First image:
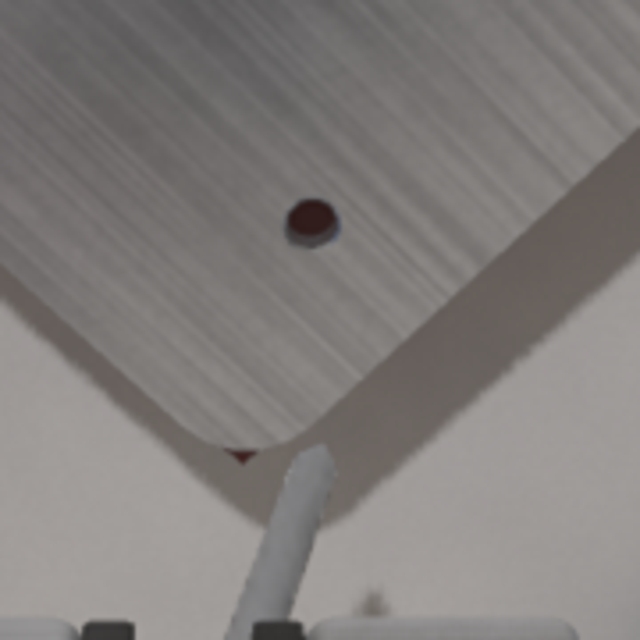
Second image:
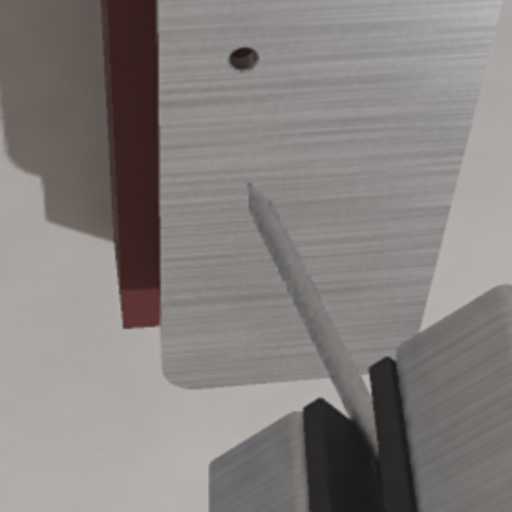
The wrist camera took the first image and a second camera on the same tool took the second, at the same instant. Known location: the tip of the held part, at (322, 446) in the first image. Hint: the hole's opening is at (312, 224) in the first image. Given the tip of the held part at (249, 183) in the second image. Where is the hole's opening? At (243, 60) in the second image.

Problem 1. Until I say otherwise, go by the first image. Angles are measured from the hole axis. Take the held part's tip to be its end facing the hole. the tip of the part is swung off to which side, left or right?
right

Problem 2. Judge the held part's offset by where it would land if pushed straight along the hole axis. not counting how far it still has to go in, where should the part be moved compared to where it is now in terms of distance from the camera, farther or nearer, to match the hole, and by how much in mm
nearer, 5 mm

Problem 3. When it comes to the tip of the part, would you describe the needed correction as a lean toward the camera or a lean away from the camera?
Toward

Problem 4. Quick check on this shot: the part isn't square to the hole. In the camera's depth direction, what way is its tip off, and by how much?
Away from the camera, 5°

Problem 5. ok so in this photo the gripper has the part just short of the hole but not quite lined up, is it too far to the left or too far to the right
too far to the left
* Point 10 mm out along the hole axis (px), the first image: (318, 279)
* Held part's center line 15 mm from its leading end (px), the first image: (287, 545)
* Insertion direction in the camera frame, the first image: [0.00, -0.52, 0.85]
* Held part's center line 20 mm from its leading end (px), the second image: (311, 308)
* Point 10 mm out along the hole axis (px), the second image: (254, 113)
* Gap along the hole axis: 25 mm
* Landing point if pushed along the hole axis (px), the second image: (220, 38)
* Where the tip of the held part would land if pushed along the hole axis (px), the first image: (306, 289)

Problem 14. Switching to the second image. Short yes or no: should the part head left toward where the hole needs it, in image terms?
No

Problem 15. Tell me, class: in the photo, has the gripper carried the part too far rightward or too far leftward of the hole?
It has carried it too far leftward.
